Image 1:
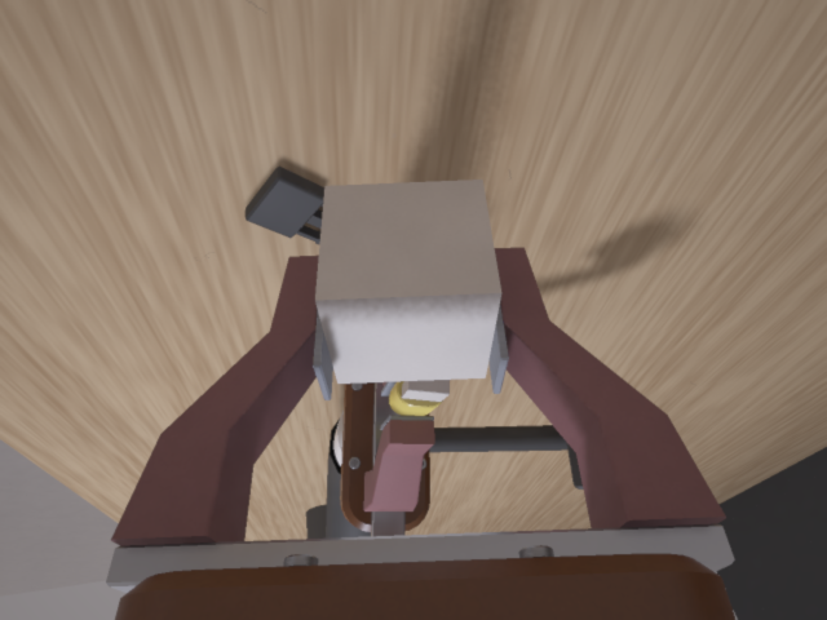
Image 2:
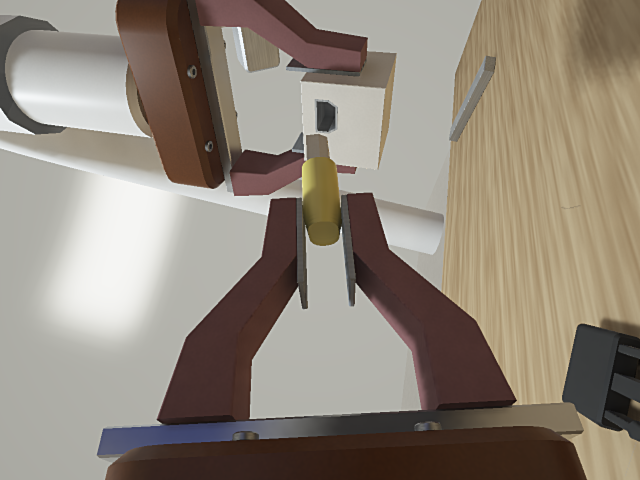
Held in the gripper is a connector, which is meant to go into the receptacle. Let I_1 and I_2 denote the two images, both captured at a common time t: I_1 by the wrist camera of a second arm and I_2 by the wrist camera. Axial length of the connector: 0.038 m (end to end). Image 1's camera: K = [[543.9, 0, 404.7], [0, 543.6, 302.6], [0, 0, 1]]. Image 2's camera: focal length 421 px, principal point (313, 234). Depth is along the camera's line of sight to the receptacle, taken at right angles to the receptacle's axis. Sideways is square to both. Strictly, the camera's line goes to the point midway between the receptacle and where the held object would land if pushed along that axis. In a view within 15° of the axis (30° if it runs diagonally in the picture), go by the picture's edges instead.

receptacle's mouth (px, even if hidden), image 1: (426, 345)
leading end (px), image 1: (429, 380)
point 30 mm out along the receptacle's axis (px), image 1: (425, 399)
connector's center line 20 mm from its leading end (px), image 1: (417, 393)
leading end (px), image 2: (318, 147)
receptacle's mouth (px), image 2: (326, 117)
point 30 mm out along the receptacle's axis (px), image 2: (305, 159)
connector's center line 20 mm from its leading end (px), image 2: (320, 189)
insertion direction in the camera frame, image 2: [0.25, -0.67, 0.69]
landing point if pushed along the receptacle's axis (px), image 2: (333, 115)
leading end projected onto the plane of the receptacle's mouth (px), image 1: (430, 336)

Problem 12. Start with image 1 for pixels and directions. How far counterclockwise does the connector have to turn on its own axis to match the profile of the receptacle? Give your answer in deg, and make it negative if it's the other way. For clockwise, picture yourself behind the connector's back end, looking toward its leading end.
-4.6

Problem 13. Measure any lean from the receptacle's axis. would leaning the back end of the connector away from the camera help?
no

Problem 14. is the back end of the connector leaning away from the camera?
yes

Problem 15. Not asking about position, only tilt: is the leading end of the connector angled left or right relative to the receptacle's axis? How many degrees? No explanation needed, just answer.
10.6° right

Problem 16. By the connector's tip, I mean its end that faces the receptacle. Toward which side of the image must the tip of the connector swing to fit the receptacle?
Left

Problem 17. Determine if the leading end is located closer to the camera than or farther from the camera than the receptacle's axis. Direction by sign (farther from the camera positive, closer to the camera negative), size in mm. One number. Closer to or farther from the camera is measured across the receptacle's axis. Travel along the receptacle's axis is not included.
2.8

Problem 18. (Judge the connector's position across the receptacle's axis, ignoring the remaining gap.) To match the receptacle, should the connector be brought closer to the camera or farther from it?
Closer
